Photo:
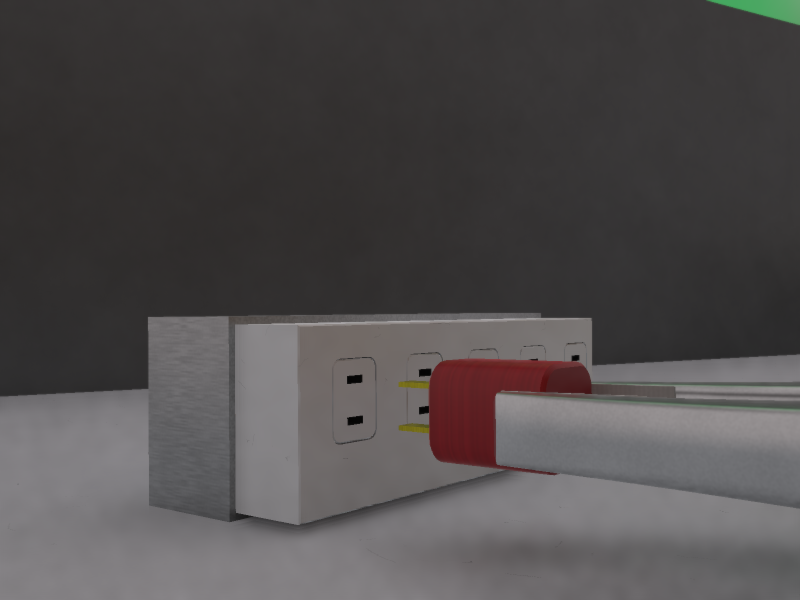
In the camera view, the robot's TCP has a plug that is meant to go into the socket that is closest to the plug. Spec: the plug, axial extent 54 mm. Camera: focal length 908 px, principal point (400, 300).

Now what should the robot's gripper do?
It's lined up and straight, so slide it straight in.

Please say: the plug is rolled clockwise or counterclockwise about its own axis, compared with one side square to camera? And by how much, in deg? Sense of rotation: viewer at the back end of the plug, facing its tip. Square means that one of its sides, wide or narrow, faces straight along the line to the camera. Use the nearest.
8° counterclockwise

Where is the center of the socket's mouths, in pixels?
(355, 399)

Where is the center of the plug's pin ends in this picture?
(404, 405)

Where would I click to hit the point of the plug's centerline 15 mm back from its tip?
(445, 408)

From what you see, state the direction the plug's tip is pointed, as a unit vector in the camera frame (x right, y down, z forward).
[-0.78, 0.01, 0.62]

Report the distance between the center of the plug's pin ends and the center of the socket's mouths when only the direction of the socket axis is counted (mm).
19.5

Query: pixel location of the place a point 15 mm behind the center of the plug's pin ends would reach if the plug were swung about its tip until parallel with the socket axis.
(445, 408)

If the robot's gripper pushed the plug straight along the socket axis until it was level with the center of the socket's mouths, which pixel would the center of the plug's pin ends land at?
(354, 401)
